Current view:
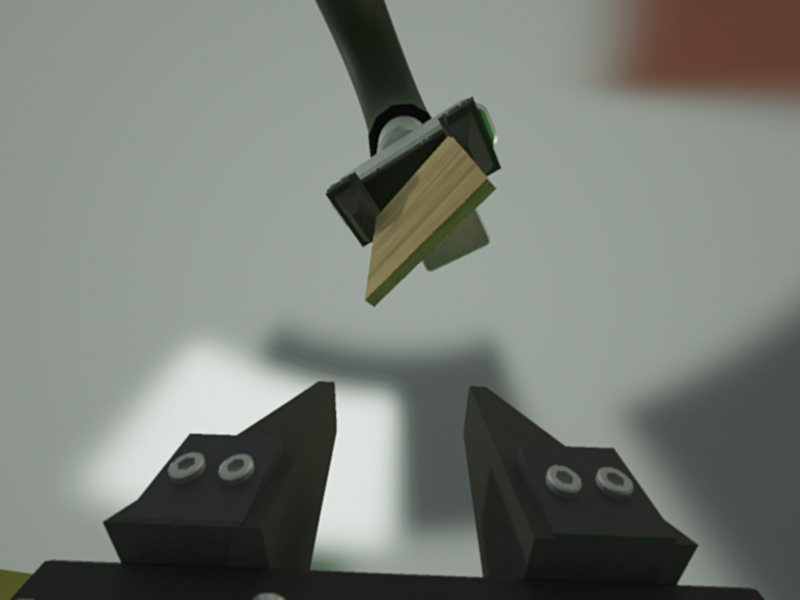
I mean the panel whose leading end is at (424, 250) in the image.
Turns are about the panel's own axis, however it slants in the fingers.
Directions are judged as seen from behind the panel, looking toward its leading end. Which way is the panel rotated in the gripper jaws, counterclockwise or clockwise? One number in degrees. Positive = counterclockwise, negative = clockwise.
-18
